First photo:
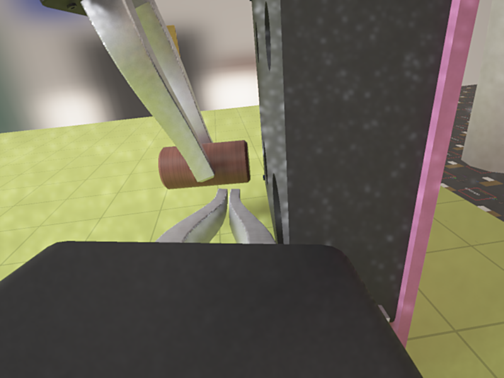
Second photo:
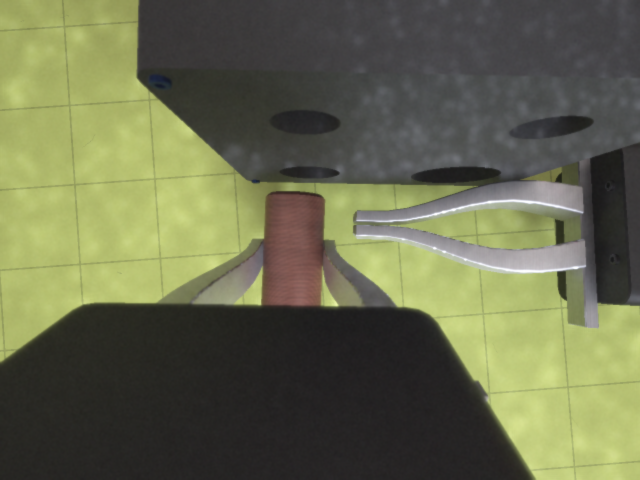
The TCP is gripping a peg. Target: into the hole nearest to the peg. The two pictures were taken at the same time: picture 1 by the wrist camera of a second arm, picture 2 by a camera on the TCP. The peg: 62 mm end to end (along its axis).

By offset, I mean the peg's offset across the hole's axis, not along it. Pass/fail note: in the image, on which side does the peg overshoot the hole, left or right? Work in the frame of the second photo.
Left
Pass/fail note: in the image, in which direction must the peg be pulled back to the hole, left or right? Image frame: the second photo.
Right
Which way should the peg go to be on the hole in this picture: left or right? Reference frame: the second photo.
right
